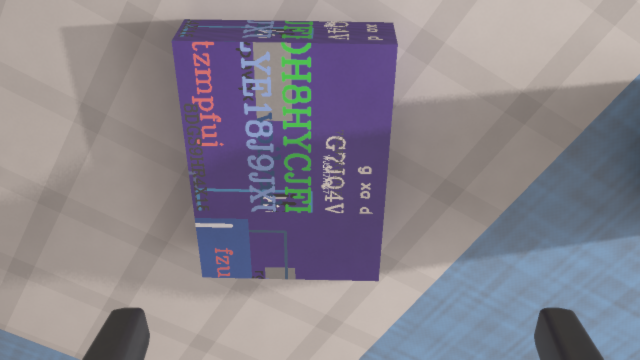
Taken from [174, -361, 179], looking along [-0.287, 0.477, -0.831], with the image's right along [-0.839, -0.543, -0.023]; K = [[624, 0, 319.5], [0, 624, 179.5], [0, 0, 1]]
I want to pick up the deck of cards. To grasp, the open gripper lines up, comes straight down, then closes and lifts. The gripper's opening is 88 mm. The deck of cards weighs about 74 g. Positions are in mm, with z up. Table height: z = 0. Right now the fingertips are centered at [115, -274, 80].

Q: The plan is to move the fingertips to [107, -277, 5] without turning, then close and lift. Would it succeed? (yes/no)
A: no

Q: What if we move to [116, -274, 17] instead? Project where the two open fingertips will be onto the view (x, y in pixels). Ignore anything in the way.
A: [194, 170] and [479, 168]

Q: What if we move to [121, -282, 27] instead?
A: [185, 163] and [491, 161]

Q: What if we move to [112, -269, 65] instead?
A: [163, 295] and [514, 295]

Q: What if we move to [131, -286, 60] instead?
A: [126, 204] and [500, 202]
